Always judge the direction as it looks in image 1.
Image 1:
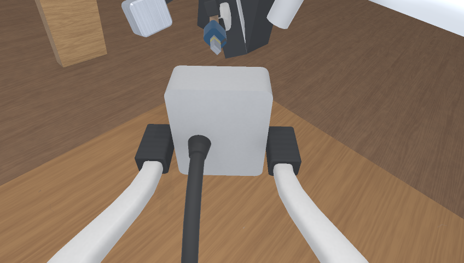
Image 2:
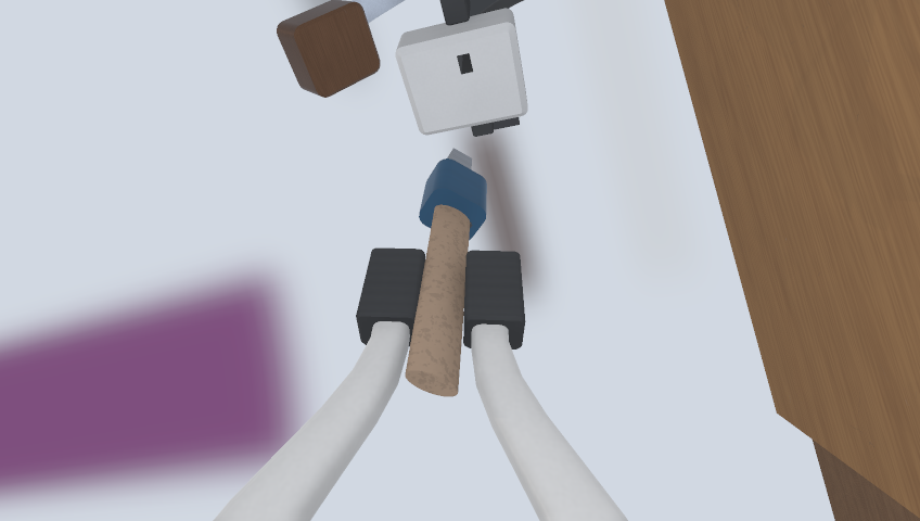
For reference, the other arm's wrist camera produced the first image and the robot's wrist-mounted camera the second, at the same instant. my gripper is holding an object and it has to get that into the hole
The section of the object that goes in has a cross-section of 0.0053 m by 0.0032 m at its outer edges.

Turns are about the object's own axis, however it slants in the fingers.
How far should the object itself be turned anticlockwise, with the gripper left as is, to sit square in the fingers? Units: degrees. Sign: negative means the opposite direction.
-30
